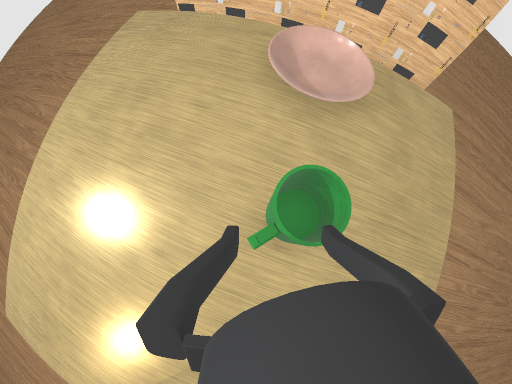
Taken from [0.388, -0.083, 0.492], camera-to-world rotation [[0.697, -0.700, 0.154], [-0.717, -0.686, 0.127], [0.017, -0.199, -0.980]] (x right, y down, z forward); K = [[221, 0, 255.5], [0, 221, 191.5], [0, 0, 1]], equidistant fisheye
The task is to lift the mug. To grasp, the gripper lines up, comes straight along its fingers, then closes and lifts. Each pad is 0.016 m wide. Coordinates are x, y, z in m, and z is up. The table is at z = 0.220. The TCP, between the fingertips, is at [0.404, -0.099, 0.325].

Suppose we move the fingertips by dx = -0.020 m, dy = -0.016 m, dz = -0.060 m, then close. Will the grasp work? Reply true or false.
false
